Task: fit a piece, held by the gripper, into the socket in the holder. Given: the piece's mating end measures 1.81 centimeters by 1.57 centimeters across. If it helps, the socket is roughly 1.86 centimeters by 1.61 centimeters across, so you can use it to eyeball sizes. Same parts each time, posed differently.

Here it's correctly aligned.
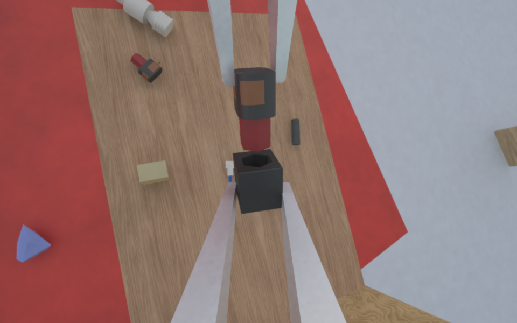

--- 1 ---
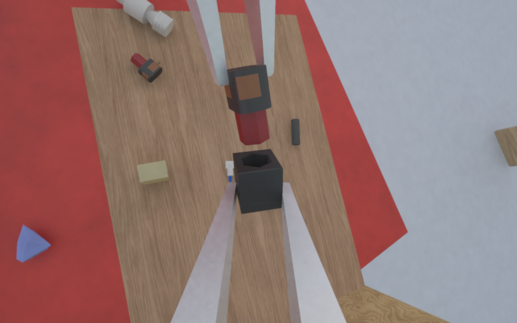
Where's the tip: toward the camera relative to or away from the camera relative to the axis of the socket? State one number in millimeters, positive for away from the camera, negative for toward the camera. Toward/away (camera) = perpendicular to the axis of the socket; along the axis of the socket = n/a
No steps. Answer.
6.0
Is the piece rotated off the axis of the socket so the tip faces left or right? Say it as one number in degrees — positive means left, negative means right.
-7

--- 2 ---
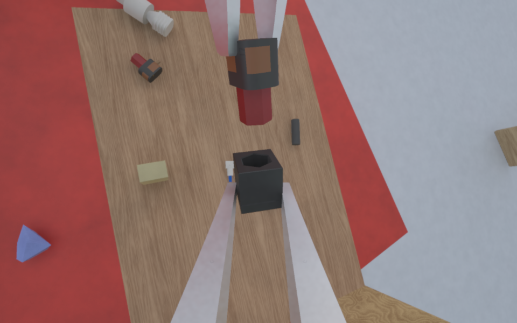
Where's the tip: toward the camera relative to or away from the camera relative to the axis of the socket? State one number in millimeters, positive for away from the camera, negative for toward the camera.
2.2
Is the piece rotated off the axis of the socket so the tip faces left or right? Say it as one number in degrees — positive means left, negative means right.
-2

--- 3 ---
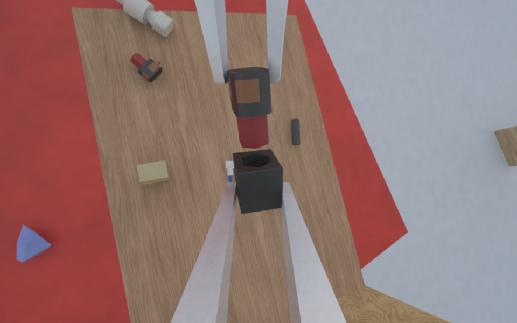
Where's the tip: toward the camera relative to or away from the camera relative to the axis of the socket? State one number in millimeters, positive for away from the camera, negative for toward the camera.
3.7
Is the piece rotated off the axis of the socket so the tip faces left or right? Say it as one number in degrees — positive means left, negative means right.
-3

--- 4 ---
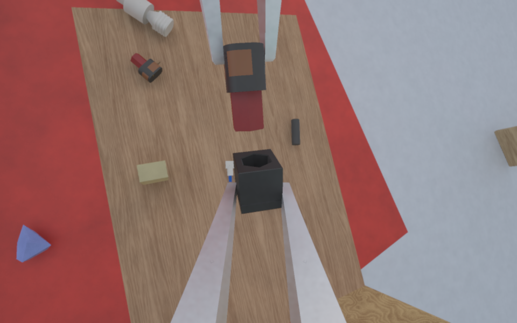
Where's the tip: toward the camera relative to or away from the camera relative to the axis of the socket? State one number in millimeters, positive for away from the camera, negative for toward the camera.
-1.8
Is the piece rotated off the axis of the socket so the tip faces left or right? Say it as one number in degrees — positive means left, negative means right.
-2

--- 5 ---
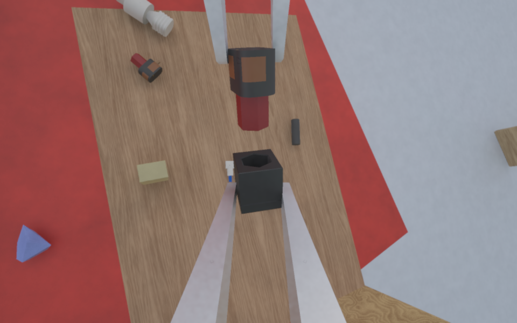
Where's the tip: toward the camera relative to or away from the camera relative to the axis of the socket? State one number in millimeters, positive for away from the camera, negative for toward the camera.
5.3
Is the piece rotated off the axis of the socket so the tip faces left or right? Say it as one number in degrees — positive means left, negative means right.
0

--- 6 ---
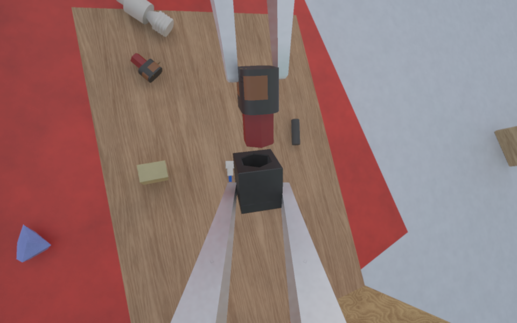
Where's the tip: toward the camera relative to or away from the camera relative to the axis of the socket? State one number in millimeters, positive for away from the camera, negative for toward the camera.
1.1
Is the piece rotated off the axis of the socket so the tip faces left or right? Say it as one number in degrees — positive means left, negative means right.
0

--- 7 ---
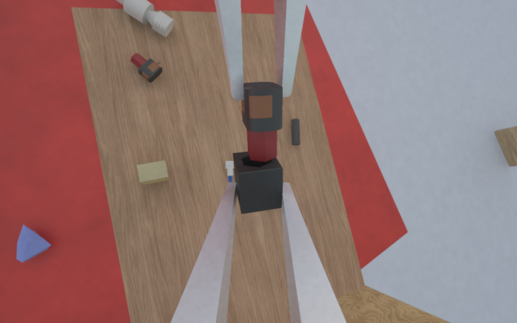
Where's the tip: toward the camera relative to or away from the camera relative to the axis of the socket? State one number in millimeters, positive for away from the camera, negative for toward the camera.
2.6
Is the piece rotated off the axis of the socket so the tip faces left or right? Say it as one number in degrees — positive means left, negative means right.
0
